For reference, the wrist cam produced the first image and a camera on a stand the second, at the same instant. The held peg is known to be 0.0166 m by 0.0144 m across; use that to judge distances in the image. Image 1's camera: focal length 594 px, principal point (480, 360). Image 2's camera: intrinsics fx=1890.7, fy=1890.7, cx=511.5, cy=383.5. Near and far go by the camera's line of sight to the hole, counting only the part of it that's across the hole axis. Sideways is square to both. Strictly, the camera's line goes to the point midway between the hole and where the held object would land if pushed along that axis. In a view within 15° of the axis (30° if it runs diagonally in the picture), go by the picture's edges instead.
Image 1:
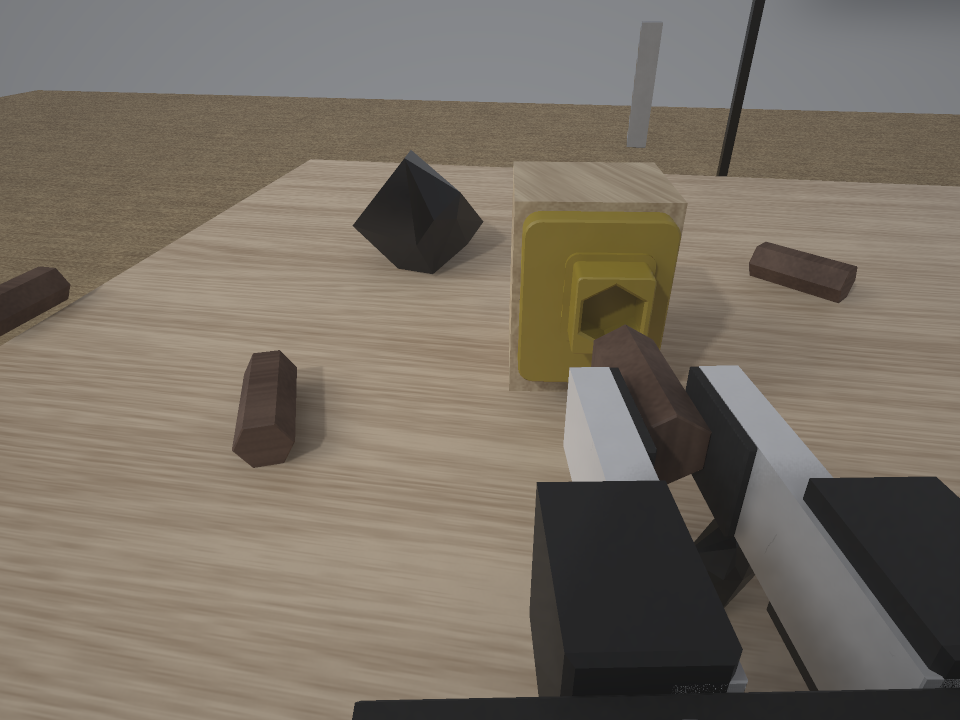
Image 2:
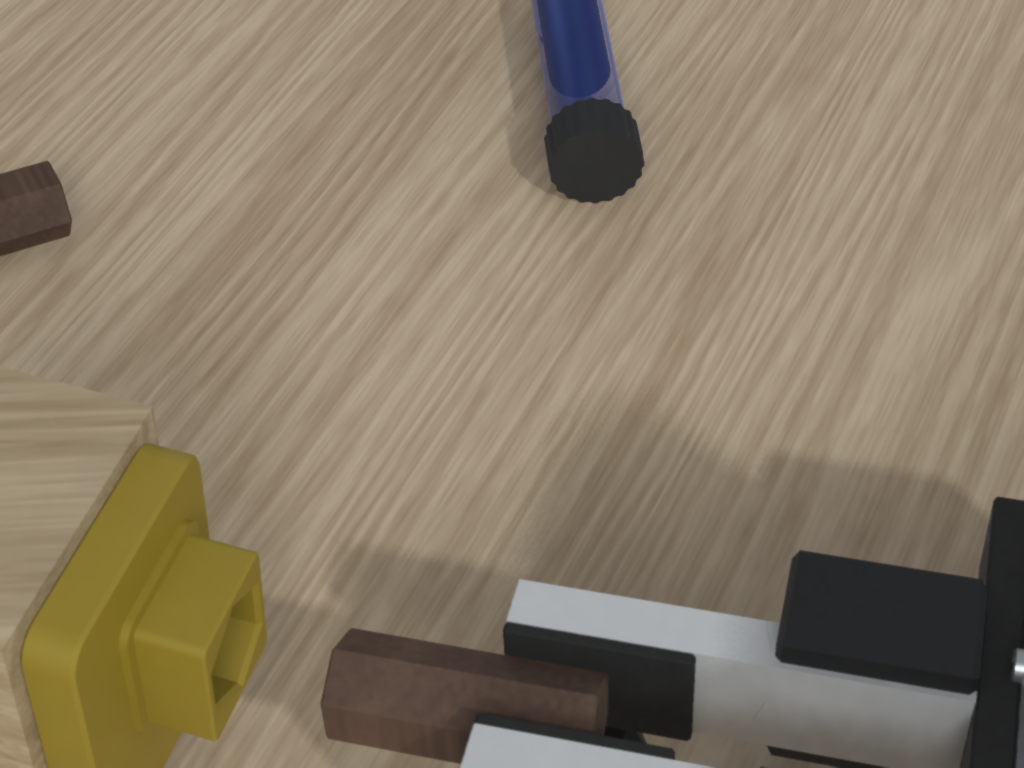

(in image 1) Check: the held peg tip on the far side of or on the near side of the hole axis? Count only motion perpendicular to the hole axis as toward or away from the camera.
Far side

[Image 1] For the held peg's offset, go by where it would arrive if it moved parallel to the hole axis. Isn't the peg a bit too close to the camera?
No

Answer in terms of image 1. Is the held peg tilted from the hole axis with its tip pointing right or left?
Left

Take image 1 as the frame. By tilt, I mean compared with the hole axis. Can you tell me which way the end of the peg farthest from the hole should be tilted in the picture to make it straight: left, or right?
Left

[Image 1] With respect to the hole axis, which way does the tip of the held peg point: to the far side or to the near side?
Far side

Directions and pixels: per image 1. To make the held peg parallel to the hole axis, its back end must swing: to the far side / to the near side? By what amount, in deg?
3 degrees to the far side

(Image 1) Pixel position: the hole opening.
(612, 318)

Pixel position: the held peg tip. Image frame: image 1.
(621, 354)

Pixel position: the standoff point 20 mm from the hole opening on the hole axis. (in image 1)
(624, 358)

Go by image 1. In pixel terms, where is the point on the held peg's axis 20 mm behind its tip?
(642, 397)

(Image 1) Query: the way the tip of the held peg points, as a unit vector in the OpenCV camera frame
[-0.02, -0.47, 0.88]

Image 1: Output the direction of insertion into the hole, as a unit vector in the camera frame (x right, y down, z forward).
[0.04, -0.53, 0.85]

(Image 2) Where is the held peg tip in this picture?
(337, 682)

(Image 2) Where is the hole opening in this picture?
(237, 647)

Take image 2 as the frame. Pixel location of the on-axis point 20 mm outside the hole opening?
(363, 683)

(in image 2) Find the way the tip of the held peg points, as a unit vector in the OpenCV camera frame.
[-0.97, -0.14, 0.20]

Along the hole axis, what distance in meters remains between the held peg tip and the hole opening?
0.016 m

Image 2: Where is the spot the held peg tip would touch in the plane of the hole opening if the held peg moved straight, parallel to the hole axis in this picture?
(238, 654)

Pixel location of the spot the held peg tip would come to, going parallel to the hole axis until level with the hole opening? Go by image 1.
(611, 323)
